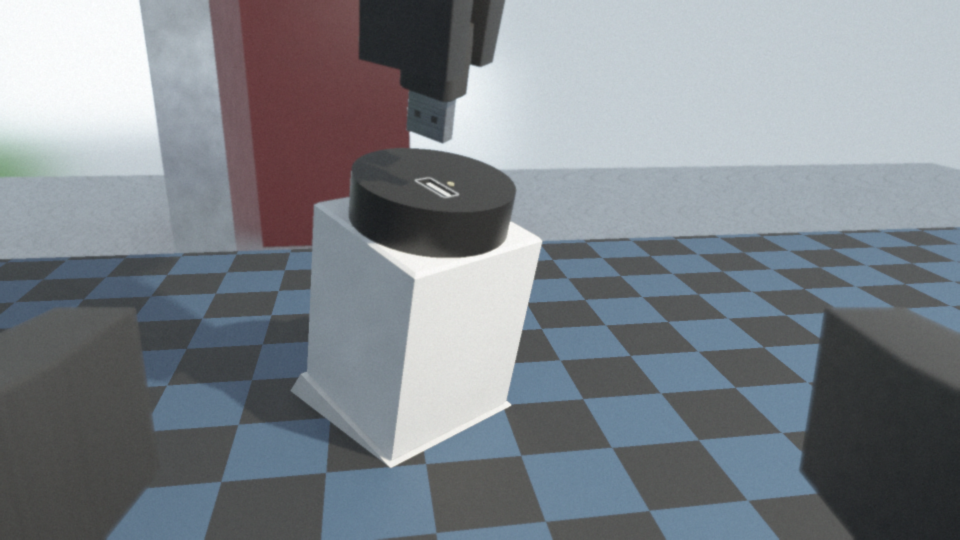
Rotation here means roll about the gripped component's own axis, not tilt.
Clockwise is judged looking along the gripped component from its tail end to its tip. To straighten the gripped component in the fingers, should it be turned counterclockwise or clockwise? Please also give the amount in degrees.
Counterclockwise, 11 degrees
